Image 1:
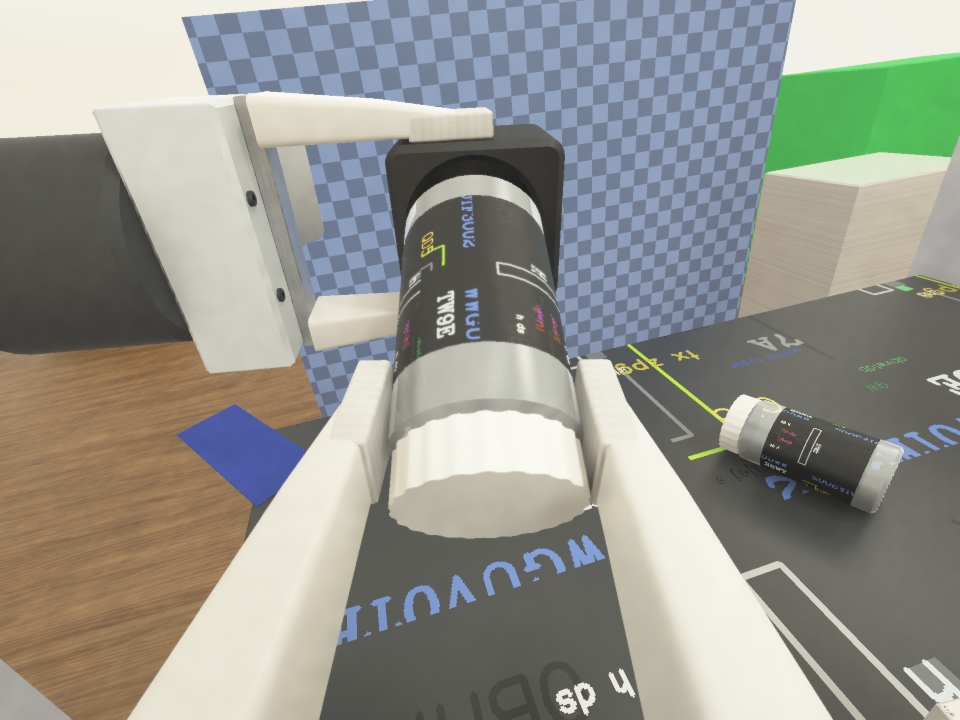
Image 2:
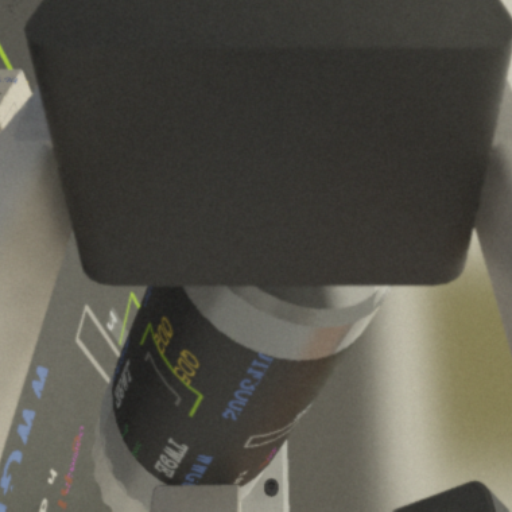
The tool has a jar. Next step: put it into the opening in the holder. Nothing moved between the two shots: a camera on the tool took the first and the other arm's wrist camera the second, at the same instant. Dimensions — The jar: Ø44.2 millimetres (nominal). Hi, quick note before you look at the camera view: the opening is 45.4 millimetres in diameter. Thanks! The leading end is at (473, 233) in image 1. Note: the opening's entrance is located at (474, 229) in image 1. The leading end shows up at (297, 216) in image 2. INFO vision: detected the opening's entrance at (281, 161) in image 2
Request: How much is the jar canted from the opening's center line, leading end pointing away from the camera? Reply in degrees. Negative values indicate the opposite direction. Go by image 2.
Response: +1

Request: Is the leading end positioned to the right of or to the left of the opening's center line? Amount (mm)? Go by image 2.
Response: right, 3 mm

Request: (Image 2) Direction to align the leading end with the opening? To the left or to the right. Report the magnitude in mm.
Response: left, 3 mm

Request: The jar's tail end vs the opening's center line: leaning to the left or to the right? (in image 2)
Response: left

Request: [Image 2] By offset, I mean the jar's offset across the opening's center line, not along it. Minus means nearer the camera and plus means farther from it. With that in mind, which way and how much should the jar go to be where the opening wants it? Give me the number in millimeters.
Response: +1 mm

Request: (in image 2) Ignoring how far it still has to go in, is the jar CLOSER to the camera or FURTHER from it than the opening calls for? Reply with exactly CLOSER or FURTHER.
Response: CLOSER

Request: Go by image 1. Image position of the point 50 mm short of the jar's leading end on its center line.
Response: (480, 355)

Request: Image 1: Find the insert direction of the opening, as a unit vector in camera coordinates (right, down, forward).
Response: [-0.04, -0.54, 0.84]

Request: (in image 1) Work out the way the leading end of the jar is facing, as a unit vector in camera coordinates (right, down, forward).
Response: [-0.05, -0.81, 0.59]

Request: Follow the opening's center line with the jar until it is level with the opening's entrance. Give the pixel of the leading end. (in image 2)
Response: (297, 163)

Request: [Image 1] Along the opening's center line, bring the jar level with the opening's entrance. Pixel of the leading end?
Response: (472, 221)

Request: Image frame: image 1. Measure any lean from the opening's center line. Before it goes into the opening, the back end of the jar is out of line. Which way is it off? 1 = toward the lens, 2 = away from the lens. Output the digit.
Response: 2
